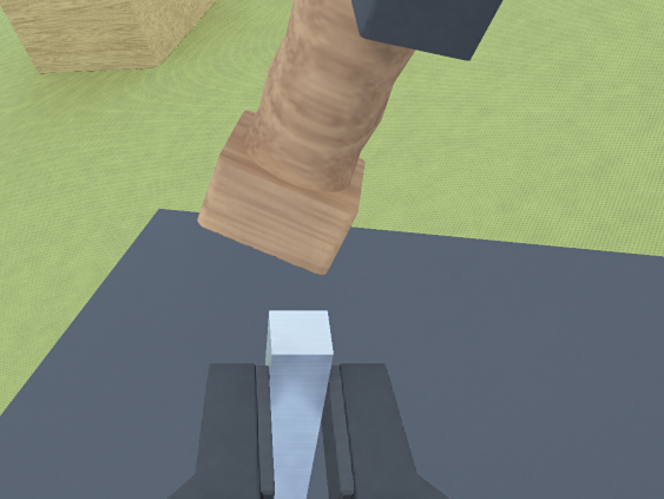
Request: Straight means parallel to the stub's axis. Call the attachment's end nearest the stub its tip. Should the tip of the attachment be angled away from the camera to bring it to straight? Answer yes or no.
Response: yes

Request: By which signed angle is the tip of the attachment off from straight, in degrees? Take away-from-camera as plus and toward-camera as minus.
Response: -8.6°

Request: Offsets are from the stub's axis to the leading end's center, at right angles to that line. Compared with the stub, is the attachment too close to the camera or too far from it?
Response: Too close

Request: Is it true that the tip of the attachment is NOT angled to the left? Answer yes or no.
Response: no

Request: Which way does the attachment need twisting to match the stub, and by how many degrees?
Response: Counterclockwise, 13.8°

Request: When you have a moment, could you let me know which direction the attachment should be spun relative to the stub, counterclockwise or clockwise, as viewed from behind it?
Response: Counterclockwise

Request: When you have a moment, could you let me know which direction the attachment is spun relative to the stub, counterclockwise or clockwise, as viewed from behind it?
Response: Clockwise

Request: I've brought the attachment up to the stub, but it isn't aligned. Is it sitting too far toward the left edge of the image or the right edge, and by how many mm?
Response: The left edge, 6.0 mm

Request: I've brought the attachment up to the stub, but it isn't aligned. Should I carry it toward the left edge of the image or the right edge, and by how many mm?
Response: The right edge, 6.0 mm

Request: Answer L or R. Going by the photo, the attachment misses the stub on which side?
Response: L
